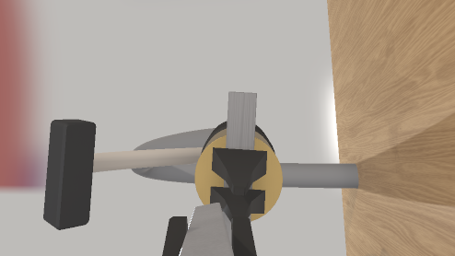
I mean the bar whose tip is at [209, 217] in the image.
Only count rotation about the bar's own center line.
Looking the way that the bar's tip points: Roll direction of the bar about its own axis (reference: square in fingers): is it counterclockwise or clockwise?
counterclockwise
